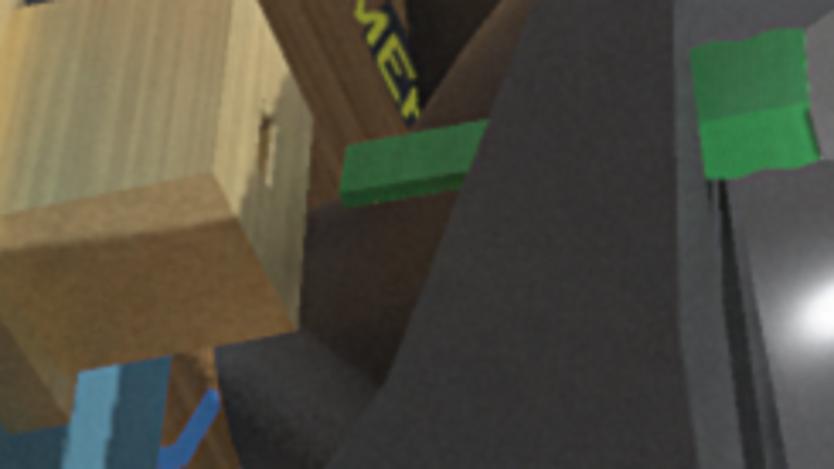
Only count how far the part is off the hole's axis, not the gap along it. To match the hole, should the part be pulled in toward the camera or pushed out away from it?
Pulled in

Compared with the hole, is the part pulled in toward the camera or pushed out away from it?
Pushed out

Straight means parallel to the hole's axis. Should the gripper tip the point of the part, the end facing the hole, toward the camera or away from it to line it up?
Toward the camera

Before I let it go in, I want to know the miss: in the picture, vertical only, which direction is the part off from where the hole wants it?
Down

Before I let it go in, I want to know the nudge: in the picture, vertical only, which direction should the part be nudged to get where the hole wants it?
Up

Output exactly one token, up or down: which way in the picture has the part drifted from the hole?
down
